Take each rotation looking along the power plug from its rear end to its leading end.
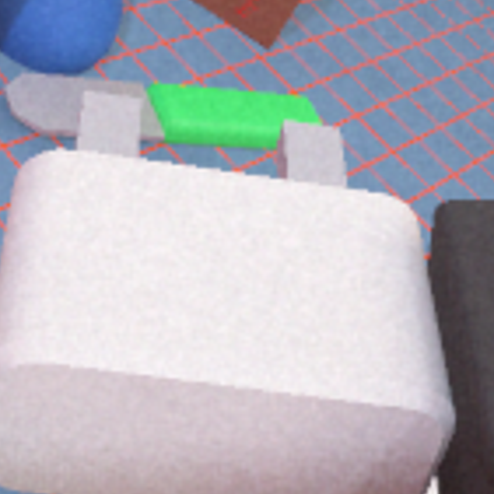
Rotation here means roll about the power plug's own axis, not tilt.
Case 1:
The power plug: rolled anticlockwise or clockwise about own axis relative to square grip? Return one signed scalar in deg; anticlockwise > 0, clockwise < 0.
-11
